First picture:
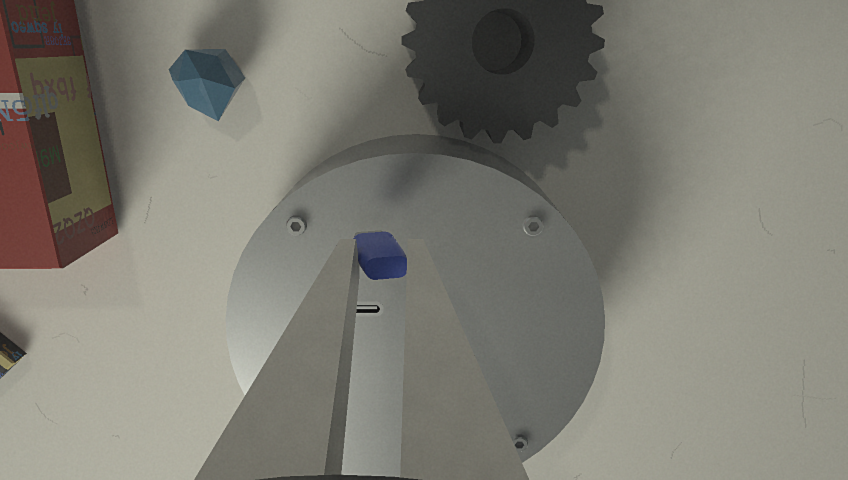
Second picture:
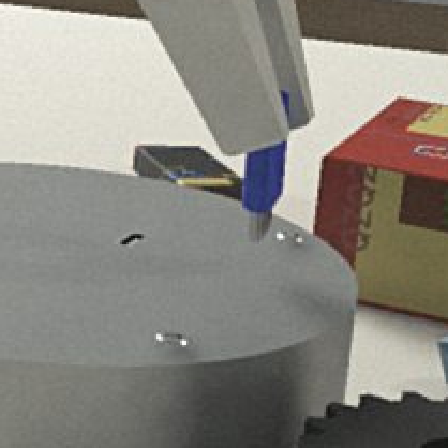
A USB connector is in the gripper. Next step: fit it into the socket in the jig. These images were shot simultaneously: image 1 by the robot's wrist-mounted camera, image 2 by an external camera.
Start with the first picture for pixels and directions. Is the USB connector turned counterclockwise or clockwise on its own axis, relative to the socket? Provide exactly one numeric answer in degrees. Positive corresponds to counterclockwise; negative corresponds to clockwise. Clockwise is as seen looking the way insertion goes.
0
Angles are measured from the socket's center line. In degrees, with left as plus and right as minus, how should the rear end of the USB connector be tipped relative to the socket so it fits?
+13°
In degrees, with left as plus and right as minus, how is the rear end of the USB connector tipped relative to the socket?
-13°
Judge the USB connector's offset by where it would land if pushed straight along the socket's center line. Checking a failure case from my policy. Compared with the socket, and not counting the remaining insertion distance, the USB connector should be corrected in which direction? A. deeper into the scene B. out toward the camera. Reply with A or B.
A
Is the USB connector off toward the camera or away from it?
toward
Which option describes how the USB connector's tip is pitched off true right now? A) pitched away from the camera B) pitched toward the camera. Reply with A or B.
A
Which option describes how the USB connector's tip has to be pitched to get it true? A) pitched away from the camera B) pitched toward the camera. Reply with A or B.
B
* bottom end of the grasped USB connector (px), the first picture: (369, 235)
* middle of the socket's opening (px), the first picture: (365, 308)
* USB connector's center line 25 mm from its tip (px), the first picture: (385, 264)
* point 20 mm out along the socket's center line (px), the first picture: (358, 341)
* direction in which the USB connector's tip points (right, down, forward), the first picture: [-0.24, -0.28, 0.93]
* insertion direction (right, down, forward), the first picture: [0.00, -0.33, 0.94]
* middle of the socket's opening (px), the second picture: (132, 239)
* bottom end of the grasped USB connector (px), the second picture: (259, 232)
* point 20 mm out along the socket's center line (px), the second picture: (142, 140)
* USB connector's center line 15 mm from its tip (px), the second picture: (265, 162)
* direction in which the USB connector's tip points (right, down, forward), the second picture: [-0.04, 0.92, 0.40]
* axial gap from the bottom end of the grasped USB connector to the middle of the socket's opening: 0.0076 m
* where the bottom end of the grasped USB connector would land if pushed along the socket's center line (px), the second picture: (255, 270)
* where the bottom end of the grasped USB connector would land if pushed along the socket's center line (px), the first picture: (371, 226)
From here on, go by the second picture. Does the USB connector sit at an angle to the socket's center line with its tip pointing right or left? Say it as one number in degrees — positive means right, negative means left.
2
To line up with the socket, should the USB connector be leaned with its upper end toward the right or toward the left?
Its upper end should be leaned toward the right.
